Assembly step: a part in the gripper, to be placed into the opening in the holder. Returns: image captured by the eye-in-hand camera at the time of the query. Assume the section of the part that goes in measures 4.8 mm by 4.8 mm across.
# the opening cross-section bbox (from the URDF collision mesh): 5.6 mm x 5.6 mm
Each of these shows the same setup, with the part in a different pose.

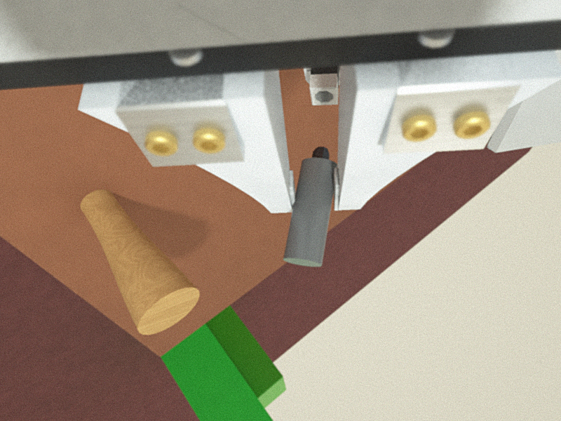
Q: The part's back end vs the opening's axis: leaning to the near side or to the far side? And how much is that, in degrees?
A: 4.5 deg to the far side
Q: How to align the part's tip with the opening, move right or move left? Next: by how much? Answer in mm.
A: 0.4 mm left
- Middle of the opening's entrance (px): (323, 97)

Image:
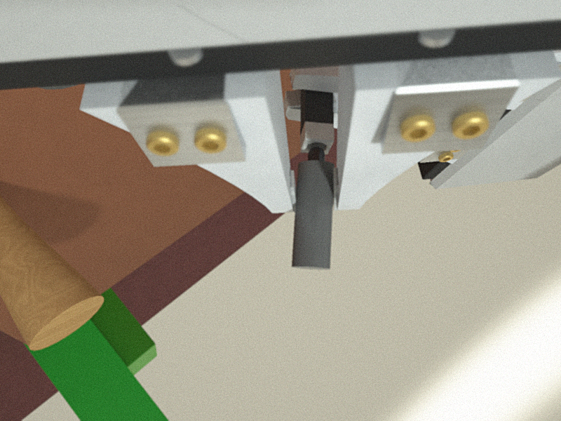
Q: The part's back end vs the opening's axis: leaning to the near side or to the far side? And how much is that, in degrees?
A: 7.2 deg to the far side
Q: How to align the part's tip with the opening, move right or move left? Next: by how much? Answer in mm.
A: 0.1 mm left
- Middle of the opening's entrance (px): (316, 147)

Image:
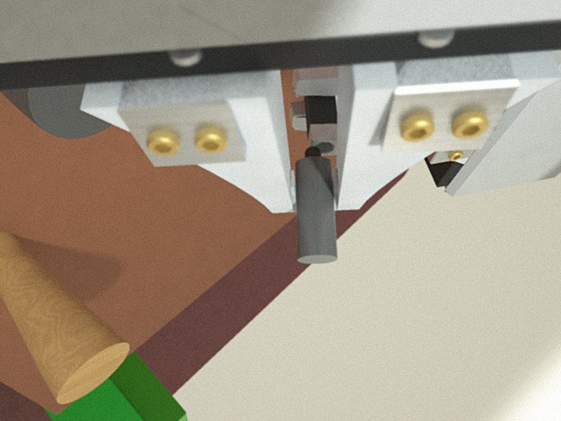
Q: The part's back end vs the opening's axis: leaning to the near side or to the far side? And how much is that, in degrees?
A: 2.1 deg to the far side
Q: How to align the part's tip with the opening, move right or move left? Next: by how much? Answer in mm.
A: 3.6 mm right
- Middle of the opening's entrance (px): (324, 148)

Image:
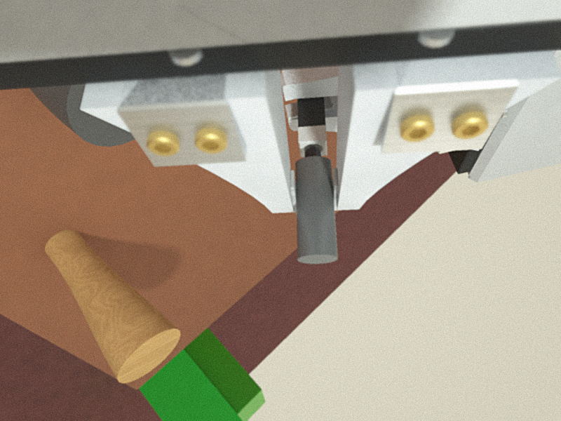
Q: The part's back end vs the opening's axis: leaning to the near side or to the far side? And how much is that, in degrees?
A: 0.2 deg to the near side
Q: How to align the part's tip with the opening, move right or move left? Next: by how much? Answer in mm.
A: 0.2 mm right
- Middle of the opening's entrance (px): (313, 149)
